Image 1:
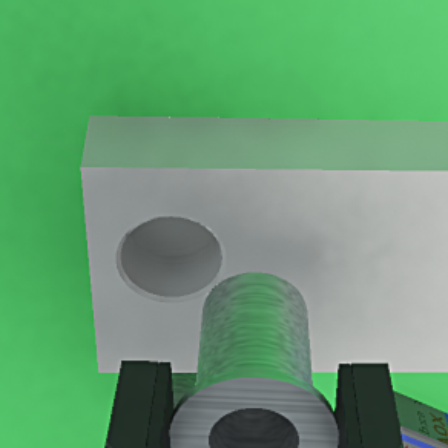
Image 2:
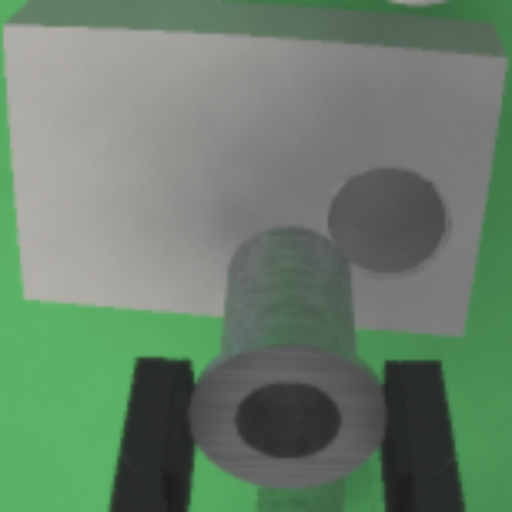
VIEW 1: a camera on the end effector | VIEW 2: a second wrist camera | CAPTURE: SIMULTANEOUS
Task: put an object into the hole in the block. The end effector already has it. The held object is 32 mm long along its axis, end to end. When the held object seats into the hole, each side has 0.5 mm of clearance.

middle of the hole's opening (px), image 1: [171, 261]
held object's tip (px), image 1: [254, 315]
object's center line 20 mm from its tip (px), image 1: [254, 388]
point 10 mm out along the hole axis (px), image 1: [170, 293]
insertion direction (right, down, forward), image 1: [-0.05, -0.64, 0.76]
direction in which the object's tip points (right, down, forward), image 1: [0.02, -0.58, 0.81]
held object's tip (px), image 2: [289, 278]
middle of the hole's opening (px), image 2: [387, 224]
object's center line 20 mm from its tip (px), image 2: [288, 362]
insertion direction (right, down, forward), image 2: [0.08, -0.52, 0.85]
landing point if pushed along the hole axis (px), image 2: [296, 224]
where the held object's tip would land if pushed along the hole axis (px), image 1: [249, 256]

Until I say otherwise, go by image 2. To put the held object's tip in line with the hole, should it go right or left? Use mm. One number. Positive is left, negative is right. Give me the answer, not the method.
-15.6

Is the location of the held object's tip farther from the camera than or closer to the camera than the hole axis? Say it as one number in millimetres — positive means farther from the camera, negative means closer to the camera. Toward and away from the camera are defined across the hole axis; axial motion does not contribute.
0.8

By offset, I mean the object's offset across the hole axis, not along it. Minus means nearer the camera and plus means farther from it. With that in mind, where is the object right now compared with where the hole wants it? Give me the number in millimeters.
+0.8 mm

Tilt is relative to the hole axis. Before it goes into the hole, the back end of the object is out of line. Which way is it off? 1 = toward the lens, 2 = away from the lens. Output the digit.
2

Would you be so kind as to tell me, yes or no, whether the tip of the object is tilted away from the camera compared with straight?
No

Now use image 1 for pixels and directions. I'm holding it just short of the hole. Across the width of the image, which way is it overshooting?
To the right.
